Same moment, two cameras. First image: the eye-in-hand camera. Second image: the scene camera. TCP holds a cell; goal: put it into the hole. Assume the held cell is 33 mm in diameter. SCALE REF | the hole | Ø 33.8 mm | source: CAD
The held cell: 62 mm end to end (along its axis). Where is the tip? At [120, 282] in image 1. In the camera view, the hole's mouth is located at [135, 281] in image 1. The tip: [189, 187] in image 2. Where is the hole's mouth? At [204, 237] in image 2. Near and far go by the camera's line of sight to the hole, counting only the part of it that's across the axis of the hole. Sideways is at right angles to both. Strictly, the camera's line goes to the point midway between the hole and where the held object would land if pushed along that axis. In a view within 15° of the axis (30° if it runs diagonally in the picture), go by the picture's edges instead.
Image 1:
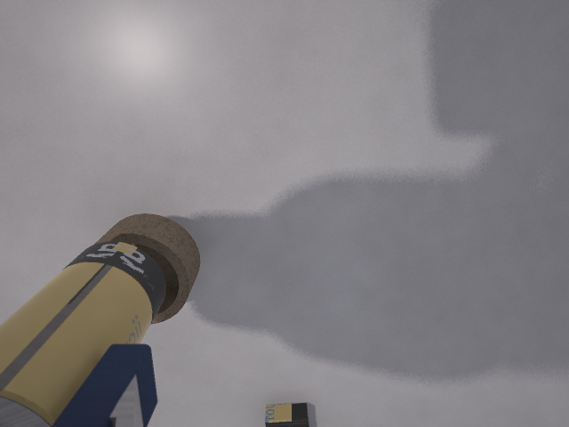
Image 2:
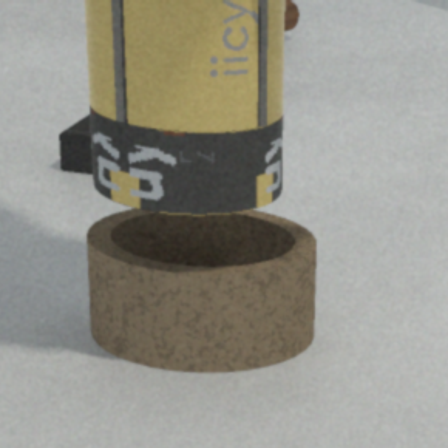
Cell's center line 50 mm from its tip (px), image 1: [26, 401]
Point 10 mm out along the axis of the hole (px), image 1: [125, 296]
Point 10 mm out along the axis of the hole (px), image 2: [203, 185]
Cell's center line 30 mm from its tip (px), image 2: [186, 18]
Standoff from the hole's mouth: 11.5 mm
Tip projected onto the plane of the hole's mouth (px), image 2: [190, 247]
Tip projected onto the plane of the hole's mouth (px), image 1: [133, 265]
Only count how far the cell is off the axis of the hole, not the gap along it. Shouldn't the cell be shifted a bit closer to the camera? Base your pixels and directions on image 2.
No
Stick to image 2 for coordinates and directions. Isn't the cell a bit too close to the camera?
Yes
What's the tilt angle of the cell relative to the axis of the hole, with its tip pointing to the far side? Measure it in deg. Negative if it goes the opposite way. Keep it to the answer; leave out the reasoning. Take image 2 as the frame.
1
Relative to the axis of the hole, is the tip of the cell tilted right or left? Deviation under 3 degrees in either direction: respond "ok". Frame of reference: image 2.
ok
